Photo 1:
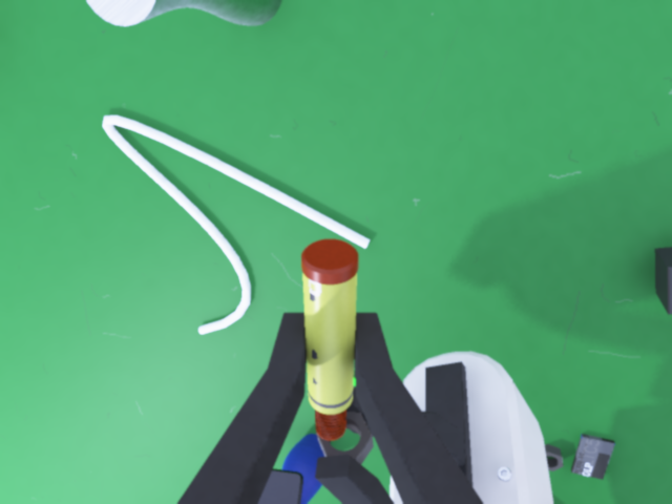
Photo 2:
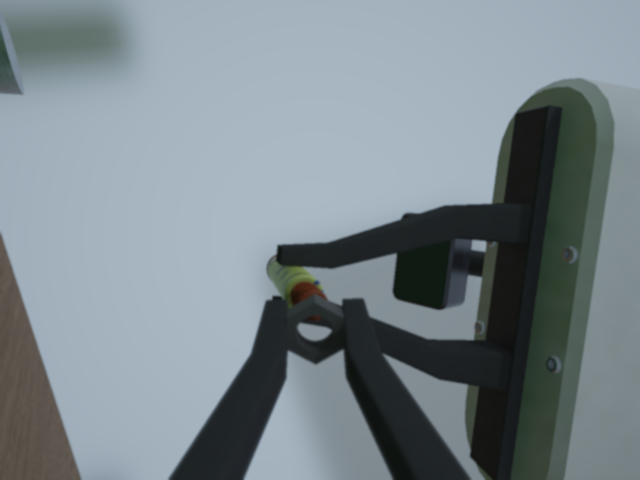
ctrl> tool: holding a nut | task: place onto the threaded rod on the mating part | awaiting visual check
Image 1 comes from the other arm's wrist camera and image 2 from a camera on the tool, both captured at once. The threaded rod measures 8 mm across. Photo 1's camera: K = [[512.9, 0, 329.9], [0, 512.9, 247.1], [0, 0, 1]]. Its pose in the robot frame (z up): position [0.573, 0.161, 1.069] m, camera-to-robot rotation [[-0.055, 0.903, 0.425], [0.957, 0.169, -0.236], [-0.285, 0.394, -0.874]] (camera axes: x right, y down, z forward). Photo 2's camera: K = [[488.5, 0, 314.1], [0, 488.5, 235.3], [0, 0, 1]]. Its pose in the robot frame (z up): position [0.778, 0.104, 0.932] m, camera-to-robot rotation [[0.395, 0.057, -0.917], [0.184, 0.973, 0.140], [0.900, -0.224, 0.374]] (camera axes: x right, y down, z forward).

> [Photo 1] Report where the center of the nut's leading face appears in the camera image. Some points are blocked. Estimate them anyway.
x=344, y=434
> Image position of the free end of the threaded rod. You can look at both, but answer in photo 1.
x=330, y=427
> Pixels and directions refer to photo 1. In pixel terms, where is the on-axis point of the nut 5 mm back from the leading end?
x=345, y=441
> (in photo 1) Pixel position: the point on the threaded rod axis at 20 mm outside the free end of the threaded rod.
x=331, y=470
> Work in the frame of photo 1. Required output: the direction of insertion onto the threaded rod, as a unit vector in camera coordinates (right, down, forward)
[0.00, -0.81, -0.59]
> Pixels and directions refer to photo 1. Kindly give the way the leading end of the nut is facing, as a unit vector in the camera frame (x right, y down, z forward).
[-0.11, -0.67, -0.73]
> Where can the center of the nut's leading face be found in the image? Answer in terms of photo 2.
x=315, y=323
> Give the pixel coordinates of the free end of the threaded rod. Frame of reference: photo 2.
x=314, y=306
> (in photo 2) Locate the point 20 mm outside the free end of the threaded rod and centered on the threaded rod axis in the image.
x=334, y=330
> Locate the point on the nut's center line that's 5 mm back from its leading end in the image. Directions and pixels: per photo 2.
x=315, y=331
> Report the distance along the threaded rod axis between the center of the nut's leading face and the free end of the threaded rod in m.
0.003 m
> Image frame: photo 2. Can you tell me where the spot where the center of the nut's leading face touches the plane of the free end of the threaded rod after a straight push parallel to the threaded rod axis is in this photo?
x=312, y=320
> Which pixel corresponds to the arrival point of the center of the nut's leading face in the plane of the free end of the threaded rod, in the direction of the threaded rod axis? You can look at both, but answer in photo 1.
x=344, y=428
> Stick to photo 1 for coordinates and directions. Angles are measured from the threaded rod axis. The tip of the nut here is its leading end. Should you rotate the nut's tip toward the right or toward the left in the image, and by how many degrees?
Toward the right, 5.7°
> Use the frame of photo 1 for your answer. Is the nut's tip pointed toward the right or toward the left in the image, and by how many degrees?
Toward the left, 5.7°
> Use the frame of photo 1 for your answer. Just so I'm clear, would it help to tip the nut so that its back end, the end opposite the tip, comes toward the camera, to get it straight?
Yes
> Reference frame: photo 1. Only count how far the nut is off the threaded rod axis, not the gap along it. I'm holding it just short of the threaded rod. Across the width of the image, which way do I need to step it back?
To the left.
